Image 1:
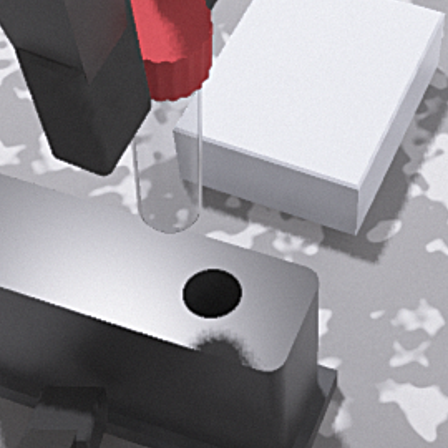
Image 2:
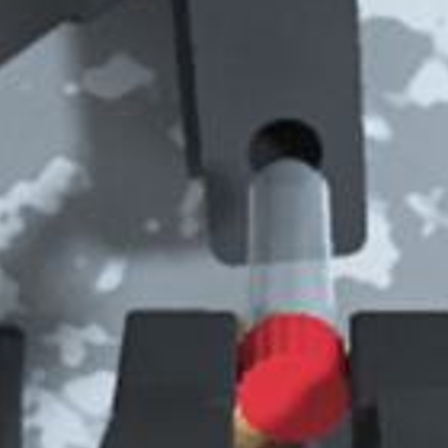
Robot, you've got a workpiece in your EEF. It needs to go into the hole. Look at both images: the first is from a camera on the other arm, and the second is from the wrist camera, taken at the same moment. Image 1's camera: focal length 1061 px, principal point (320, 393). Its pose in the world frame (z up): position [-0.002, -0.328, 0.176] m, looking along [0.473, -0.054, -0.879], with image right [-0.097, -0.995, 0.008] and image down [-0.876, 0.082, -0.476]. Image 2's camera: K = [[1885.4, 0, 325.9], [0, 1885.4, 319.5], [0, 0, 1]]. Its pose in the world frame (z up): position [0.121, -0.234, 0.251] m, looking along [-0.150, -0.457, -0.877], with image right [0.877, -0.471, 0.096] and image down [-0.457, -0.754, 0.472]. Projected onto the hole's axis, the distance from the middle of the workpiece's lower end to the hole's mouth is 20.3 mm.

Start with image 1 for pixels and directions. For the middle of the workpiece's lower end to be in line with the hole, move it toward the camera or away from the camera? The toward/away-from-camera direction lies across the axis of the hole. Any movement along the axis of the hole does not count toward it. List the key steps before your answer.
Image 1: tip at (169, 208), hole at (212, 293)
Image 2: tip at (288, 191), hole at (285, 153)
Let g be the gap along the axis, d the offset away from image 1's camera, and s the offset to the right in image 1
s ≈ -4.1 mm
In image 1 it looks 12.4 mm out along the axis: 0.56 g + 0.83 d + 0.02 s = 12.4
In image 2 it looks 4.3 mm out along the axis: 0.4 g - 0.37 d + 0.84 s = 4.3
Solving: g = 20.5 mm, d = 1.2 mm
=> Toward
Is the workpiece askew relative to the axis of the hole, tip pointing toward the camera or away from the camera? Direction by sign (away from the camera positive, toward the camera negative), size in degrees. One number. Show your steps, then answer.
If it were straight, the workpiece would be seen about 39° from end-on
It's seen about 32° from end-on
Its rear end leans 39 - 32 = 7° toward the camera, so its tip points away from the camera
=> 7
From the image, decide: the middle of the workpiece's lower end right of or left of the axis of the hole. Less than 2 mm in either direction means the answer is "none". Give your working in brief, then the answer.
Tip at (169, 208), hole at (212, 293)
Gap along the axis ≈ 20.3 mm
Pushed straight in, it lands at (185, 290)
Its miss has a component of 26.4 px left
Scale that way ≈ 6.49 px/mm
Offset = 26.4 / 6.49 = 4.1 mm
=> Left
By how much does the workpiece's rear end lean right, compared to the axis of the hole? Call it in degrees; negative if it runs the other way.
4
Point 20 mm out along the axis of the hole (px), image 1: (200, 212)
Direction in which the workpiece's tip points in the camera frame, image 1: [-0.10, 0.37, 0.92]
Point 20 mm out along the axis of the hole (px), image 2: (299, 222)
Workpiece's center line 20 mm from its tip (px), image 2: (290, 294)
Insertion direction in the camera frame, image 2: [-0.10, -0.47, 0.88]
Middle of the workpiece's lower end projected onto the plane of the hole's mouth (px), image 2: (275, 122)
